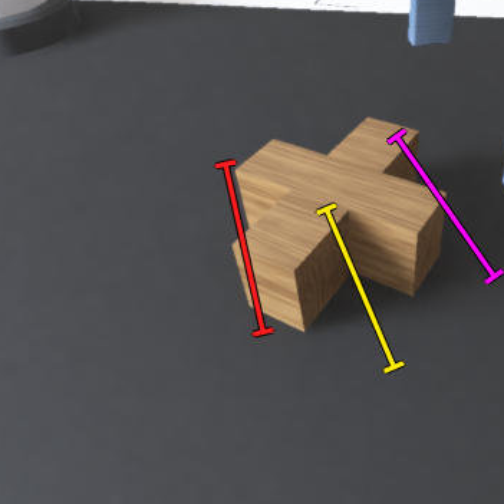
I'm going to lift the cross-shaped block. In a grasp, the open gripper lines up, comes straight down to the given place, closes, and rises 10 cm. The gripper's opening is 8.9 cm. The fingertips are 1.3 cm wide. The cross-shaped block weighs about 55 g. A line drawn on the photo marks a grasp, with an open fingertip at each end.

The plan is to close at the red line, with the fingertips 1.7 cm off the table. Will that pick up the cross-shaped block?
No.
